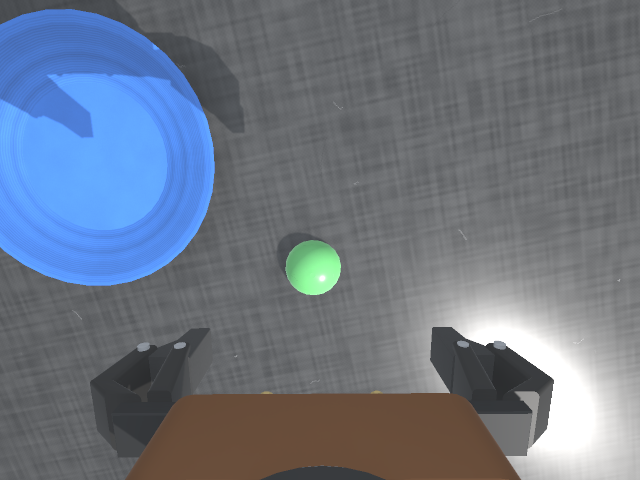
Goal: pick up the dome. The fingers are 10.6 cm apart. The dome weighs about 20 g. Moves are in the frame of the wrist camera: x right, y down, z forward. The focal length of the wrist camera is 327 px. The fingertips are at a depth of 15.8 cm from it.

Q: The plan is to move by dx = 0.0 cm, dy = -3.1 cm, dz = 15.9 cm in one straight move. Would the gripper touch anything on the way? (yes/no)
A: yes

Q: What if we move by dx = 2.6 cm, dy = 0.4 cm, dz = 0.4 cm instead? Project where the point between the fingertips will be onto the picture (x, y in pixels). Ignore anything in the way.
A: [374, 351]

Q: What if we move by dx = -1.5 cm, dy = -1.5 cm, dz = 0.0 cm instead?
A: [290, 313]

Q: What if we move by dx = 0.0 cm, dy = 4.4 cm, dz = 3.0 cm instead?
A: [321, 405]

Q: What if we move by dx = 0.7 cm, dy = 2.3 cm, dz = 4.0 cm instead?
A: [331, 361]
